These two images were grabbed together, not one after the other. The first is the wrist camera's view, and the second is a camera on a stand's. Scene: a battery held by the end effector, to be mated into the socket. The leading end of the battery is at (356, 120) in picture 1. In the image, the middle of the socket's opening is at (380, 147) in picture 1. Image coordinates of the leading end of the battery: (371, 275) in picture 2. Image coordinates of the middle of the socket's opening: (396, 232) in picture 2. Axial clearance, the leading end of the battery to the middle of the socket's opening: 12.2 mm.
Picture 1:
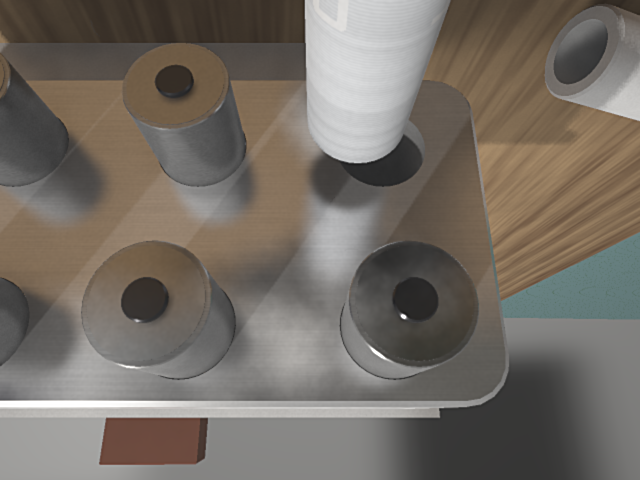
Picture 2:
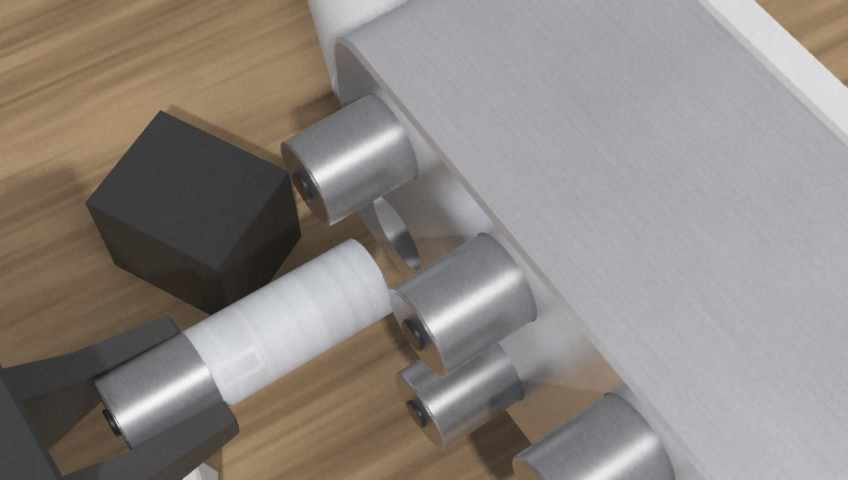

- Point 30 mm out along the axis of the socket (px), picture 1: (403, 54)
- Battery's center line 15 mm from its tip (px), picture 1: (363, 73)
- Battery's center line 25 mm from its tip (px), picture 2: (283, 325)
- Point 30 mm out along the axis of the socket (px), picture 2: (295, 293)
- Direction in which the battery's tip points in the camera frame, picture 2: [0.83, -0.47, 0.31]
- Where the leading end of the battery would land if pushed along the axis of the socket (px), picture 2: (412, 250)
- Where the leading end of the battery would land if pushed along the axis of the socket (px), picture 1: (351, 150)

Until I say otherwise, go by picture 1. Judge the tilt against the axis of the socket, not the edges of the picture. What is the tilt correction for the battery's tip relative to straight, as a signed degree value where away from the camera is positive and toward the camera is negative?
-2.5°

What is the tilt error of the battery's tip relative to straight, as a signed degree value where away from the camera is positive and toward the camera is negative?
+2.5°

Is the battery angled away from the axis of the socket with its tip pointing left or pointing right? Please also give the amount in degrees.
0.6° left

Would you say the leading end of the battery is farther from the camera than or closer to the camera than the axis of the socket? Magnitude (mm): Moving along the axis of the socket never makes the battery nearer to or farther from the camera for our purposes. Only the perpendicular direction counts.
2.5 mm closer
